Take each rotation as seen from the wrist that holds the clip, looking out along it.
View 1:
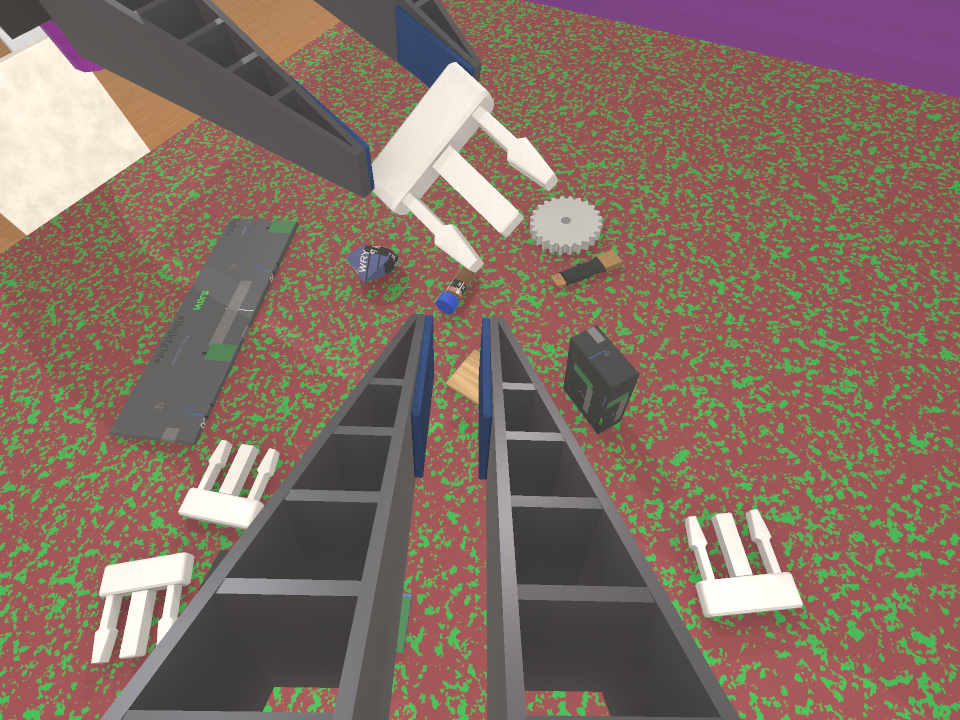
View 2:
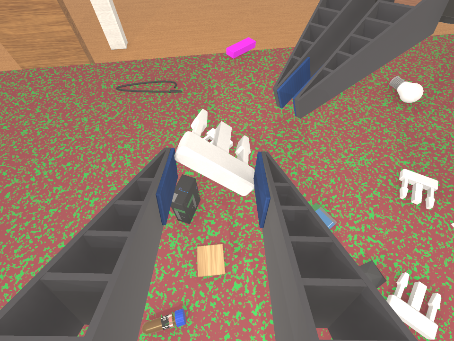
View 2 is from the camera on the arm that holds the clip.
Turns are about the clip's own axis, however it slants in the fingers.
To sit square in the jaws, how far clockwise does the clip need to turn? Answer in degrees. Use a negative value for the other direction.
-31
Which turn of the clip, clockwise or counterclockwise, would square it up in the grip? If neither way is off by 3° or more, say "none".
Counterclockwise
